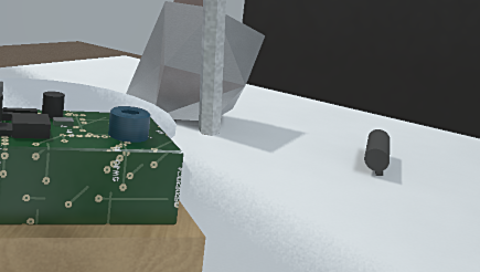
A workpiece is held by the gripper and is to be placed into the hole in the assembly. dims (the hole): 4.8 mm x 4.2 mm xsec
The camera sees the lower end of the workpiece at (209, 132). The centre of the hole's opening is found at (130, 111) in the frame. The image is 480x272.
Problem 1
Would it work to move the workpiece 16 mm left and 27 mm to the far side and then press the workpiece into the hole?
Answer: No. Tilt the workpiece's back end 4° right and 5° to the far side, pivoting on its tip. Roll it 7° counterclockwise, as seen from its back end. Then make that move, and slide it straight in.
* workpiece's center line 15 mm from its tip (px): (212, 51)
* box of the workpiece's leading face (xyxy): [198, 128, 219, 136]
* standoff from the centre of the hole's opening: 5 mm
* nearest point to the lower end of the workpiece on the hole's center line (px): (132, 89)
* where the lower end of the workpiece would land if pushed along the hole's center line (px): (206, 159)
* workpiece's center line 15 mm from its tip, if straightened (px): (217, 50)
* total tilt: 6°
